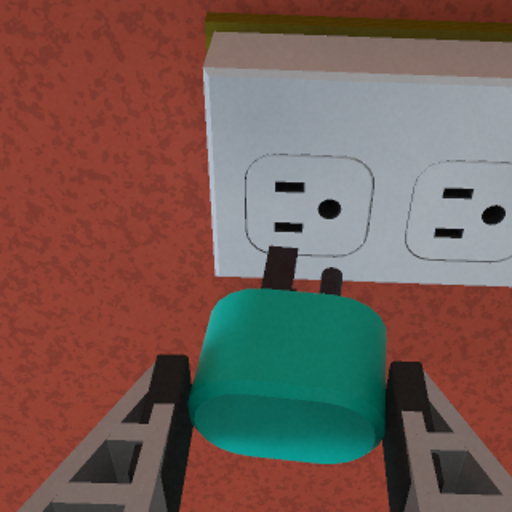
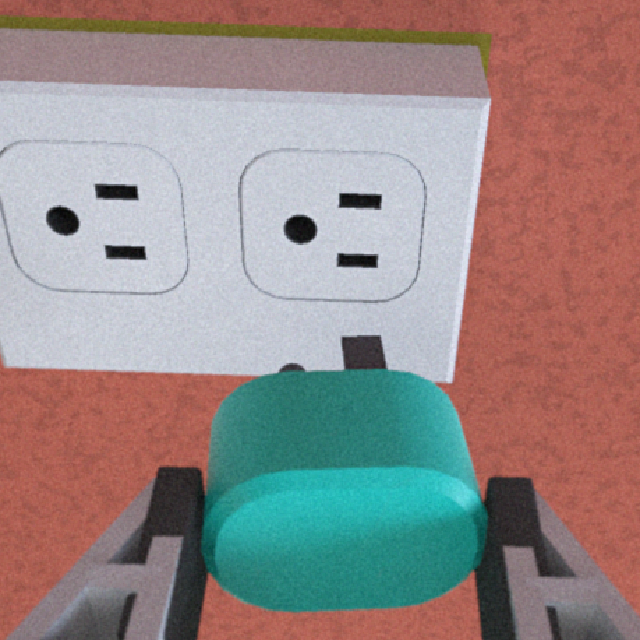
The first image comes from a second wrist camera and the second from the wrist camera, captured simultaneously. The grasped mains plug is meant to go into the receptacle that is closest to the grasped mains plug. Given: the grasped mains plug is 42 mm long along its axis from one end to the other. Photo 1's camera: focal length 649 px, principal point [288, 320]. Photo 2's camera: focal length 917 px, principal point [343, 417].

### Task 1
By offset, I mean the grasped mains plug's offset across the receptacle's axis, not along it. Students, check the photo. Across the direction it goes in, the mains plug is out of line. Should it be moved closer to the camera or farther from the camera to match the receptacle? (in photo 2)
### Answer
Closer
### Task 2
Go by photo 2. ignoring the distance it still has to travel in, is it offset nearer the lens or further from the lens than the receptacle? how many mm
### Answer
further from the lens, 5.7 mm
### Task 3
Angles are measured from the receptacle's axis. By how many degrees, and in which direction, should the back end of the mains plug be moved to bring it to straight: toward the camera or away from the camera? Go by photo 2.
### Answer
7°, away from the camera
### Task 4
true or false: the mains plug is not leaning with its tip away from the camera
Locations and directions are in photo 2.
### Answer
false
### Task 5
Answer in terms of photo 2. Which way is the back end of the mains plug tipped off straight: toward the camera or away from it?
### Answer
The back end is tipped toward the camera.
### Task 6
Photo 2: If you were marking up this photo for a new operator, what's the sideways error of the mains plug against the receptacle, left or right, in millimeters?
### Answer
Right, 0.9 mm
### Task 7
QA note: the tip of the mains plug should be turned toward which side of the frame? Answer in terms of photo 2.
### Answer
Right
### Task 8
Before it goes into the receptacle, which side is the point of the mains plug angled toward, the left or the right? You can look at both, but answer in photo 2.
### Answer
It's angled toward the left.
